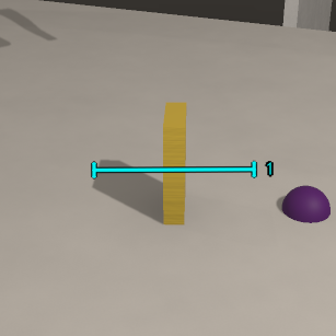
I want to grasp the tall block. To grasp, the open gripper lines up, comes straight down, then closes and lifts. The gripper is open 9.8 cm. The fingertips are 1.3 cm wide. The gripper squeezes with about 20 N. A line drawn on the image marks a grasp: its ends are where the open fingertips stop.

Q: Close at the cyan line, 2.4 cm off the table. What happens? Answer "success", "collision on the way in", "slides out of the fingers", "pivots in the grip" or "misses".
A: success
